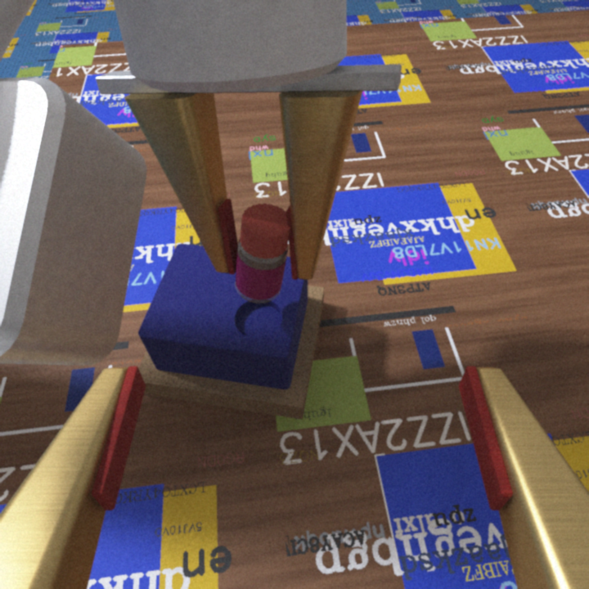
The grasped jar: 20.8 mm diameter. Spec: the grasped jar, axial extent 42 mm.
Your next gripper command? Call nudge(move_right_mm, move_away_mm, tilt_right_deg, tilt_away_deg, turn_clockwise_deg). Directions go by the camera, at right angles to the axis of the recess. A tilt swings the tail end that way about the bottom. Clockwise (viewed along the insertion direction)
nudge(-1.6, -4.9, -10, -2, 0)

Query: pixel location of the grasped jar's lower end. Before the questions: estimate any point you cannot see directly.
(257, 288)

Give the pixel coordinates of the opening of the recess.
(258, 317)

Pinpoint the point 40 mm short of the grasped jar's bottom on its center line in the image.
(266, 222)

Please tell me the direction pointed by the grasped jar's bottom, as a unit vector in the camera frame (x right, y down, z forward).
[-0.15, 0.65, 0.75]

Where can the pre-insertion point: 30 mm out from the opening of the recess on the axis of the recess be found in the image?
(252, 278)

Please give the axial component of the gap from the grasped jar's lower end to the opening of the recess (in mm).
16.6 mm

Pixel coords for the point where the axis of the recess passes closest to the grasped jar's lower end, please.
(255, 297)

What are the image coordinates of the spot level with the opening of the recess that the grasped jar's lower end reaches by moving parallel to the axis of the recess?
(260, 309)

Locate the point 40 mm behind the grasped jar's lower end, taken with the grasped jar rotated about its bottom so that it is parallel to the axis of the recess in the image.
(249, 226)
